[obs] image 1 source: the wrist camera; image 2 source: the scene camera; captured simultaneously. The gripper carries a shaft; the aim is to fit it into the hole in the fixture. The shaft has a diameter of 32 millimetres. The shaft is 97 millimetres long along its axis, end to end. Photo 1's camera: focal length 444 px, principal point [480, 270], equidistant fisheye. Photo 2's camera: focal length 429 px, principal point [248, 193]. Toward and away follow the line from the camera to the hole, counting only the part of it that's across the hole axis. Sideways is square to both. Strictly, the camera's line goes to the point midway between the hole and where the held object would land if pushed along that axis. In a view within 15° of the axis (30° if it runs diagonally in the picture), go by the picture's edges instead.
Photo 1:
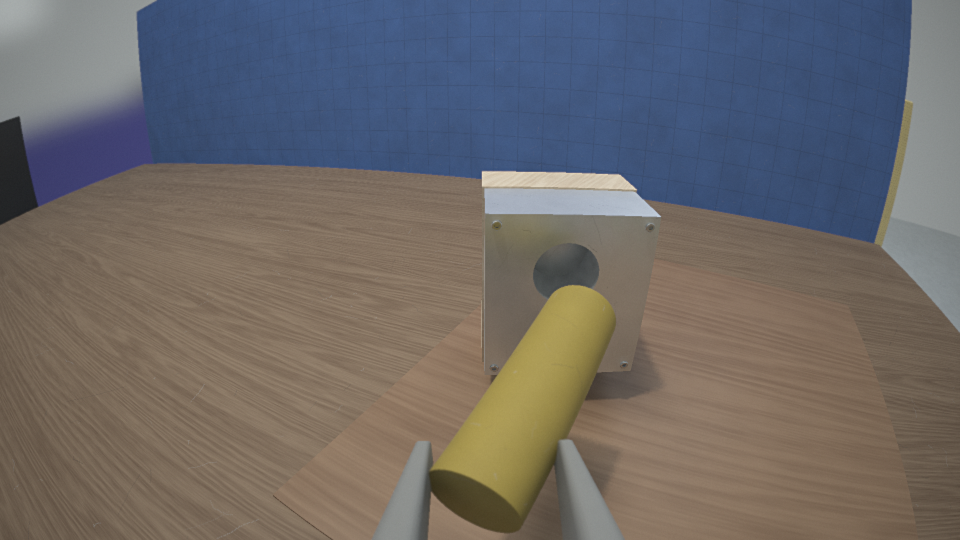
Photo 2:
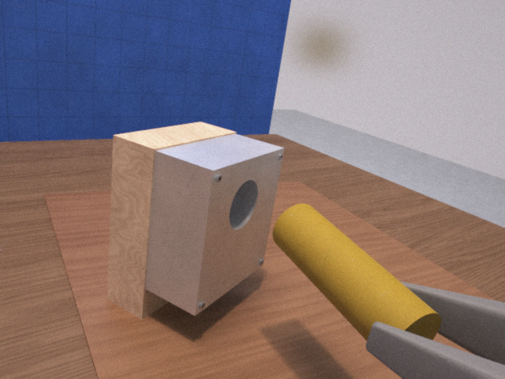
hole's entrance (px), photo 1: [566, 274]
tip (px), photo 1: [580, 316]
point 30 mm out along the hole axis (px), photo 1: [577, 305]
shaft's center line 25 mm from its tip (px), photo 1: [561, 352]
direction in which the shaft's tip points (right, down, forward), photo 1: [0.47, -0.49, 0.73]
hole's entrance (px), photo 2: [244, 204]
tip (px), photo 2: [294, 225]
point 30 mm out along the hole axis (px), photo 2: [284, 219]
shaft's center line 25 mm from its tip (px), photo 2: [318, 249]
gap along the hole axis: 37.4 mm
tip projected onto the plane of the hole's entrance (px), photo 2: [243, 206]
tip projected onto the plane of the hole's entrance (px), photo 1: [566, 276]
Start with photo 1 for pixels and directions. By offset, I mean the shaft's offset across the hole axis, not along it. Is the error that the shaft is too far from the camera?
Yes
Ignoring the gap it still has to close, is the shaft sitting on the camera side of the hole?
No
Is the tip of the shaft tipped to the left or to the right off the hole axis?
right
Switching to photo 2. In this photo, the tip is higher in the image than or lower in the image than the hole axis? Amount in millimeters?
1.3 mm lower
